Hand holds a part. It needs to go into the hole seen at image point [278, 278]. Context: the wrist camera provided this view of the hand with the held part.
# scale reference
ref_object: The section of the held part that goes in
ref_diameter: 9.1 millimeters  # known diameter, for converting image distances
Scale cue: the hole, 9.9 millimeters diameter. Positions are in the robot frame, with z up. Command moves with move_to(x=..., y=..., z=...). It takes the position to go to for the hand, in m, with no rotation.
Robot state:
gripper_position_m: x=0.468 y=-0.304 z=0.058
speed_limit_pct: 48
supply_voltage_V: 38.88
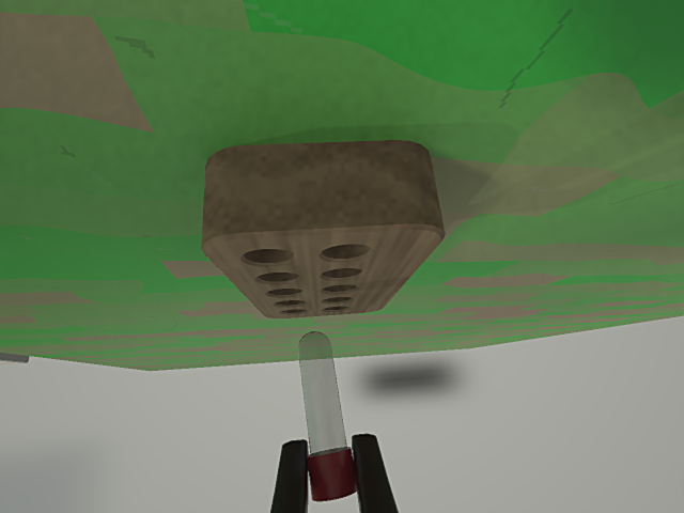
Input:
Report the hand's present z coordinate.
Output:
0.058 m
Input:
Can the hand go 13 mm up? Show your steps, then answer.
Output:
Now at x=0.468 y=-0.304 z=0.058
Move by x=0.000 y=0.000 z=0.013
x: 0.468 + 0.000 = 0.468
y: -0.304 + 0.000 = -0.304
z: 0.058 + 0.013 = 0.071
Answer: move_to(x=0.468, y=-0.304, z=0.071)
